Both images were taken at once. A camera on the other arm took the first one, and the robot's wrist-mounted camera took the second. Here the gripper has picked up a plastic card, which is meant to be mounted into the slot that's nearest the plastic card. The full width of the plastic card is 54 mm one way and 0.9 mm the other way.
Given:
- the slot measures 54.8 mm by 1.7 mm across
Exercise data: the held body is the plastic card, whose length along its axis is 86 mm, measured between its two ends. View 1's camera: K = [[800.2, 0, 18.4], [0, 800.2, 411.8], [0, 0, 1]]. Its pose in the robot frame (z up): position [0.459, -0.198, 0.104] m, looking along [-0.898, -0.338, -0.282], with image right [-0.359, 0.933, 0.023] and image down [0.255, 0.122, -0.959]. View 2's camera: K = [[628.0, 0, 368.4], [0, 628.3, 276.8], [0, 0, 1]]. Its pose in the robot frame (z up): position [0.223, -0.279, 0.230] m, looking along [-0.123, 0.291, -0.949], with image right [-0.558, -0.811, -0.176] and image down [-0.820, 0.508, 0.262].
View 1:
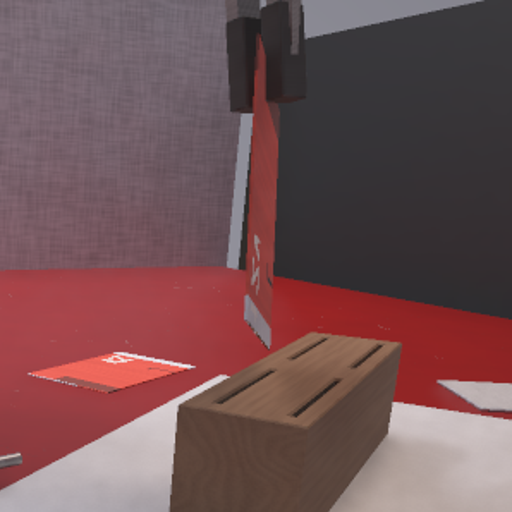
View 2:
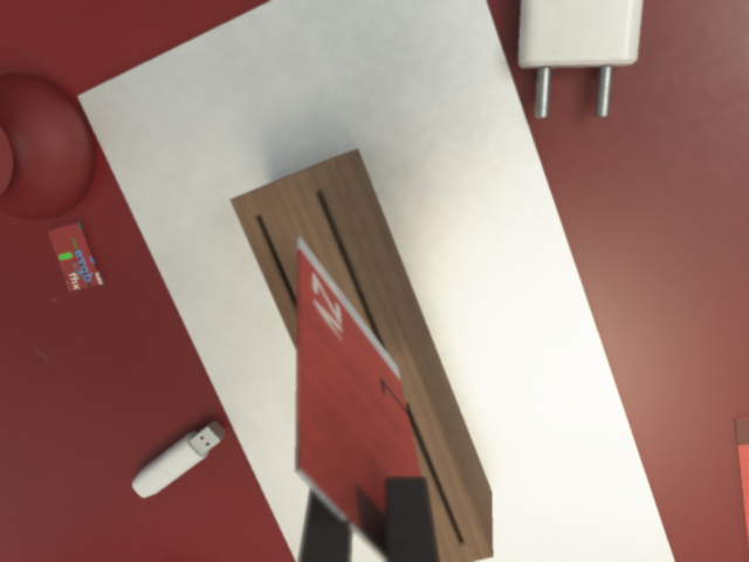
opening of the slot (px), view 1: [247, 384]
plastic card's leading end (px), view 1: [258, 336]
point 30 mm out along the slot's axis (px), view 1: [258, 289]
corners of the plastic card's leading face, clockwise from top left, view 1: [244, 321], [247, 321], [269, 349], [266, 349]
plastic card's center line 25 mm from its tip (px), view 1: [261, 259]
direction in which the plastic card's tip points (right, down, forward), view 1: [-0.06, 1.00, -0.07]
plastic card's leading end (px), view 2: [350, 306]
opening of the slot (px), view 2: [351, 273]
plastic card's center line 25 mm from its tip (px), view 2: [357, 356]
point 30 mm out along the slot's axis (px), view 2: [328, 302]
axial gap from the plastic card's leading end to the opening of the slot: 14.4 mm
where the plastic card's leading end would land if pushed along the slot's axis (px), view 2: [359, 292]
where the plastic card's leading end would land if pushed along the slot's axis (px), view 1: [253, 380]

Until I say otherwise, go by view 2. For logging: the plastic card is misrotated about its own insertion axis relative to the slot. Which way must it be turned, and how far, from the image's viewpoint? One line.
clockwise 9 degrees

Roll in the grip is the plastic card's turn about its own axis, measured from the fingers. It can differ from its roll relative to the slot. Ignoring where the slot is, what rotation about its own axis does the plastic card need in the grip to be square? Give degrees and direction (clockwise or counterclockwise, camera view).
31° clockwise

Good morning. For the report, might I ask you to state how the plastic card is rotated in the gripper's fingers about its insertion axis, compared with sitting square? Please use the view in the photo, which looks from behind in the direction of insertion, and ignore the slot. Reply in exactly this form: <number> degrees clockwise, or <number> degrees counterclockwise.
31 degrees counterclockwise

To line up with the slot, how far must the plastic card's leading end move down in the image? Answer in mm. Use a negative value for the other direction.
-6.0

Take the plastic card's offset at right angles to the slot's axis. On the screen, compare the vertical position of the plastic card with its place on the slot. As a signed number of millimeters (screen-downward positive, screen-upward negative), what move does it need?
-6.0 mm

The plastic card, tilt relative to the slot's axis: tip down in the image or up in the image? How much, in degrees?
up, 13°

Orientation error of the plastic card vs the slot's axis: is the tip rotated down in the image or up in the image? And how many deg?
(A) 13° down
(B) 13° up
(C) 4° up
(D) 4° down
B

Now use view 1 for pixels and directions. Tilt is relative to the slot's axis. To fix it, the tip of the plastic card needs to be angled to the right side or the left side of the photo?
It needs to be angled to the left side.

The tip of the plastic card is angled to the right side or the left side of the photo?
It is angled to the right side.

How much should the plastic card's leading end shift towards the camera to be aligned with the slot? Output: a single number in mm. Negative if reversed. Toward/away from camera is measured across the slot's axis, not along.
6.4

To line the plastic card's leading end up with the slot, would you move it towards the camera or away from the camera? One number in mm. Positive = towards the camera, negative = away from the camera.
6.4
